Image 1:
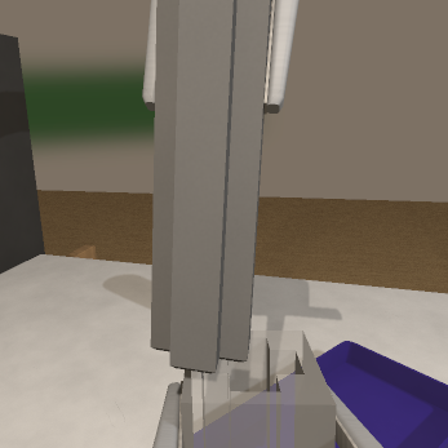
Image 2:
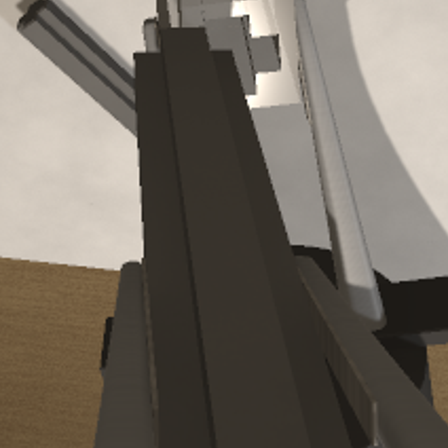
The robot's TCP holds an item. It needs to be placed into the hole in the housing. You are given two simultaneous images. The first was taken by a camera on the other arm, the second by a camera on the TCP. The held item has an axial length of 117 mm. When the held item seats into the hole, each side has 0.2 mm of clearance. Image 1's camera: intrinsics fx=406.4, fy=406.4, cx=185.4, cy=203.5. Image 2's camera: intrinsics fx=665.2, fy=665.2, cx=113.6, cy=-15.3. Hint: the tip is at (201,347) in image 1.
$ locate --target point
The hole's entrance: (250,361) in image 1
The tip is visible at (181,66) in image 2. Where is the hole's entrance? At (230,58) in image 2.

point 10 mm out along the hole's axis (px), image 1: (250,324)
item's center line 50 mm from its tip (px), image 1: (209,152)
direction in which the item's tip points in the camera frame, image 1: [-0.03, 0.98, 0.17]
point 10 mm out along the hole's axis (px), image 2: (235,82)
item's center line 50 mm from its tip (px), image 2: (208,220)
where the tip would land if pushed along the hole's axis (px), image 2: (181,59)
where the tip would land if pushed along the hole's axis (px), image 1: (201,357)

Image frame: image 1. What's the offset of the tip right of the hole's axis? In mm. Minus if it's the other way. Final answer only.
-12

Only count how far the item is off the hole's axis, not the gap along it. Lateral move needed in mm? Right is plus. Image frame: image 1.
12 mm

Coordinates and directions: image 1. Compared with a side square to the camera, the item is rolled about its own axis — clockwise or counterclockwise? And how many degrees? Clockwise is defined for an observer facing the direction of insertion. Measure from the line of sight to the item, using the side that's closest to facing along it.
clockwise, 9 deg

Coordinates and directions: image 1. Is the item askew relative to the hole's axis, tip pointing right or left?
left

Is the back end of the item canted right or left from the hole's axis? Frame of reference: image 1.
right

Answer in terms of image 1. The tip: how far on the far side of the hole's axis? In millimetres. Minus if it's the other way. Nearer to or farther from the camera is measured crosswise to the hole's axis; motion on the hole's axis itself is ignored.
1

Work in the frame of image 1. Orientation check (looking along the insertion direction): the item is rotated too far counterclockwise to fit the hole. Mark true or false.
False

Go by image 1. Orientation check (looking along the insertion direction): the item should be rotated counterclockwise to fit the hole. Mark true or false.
True
